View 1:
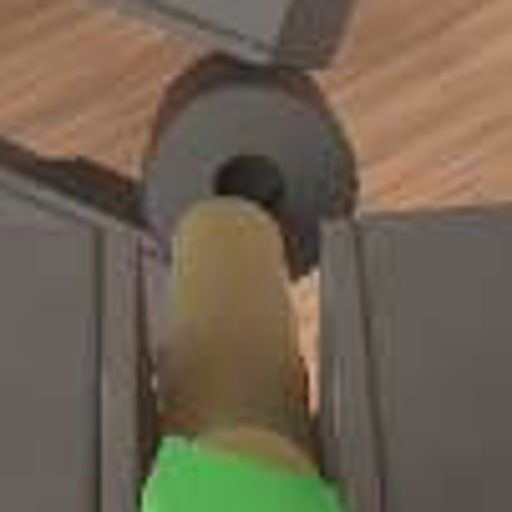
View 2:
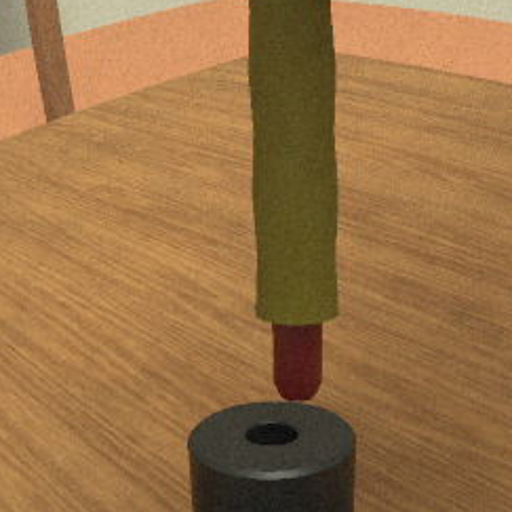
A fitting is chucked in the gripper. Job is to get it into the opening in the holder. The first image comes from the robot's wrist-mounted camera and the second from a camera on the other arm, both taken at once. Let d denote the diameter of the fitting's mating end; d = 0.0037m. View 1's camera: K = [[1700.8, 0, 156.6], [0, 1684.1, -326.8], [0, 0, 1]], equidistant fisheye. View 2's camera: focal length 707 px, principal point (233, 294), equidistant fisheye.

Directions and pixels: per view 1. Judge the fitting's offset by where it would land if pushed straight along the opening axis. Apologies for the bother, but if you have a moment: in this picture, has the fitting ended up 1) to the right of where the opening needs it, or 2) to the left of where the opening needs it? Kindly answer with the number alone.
2
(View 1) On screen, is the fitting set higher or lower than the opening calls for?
lower
